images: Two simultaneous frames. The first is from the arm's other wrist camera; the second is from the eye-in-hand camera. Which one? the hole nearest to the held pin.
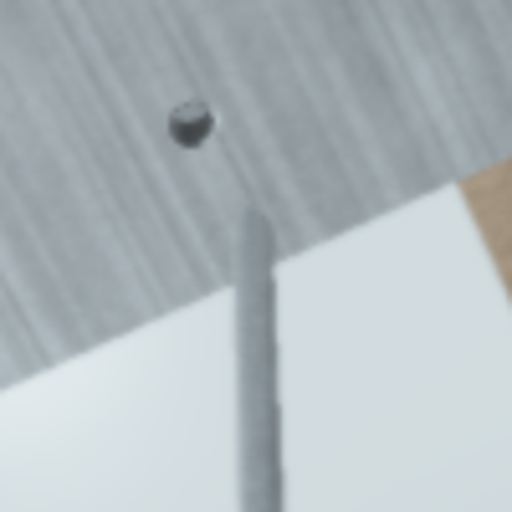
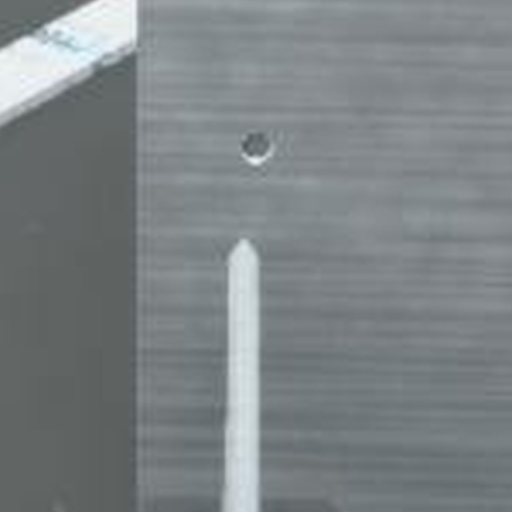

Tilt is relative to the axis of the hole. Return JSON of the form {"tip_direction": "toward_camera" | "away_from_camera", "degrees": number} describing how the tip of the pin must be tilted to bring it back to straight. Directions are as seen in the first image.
{"tip_direction": "away_from_camera", "degrees": 2}
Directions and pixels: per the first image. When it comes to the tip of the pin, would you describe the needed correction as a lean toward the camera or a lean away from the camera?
Away
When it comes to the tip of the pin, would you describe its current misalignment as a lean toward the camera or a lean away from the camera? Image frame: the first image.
Toward
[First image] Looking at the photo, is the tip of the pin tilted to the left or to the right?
To the right.
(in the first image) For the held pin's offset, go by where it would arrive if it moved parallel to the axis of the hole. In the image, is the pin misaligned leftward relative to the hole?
No
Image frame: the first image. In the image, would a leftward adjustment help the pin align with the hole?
Yes
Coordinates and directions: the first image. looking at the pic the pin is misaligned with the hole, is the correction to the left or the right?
to the left
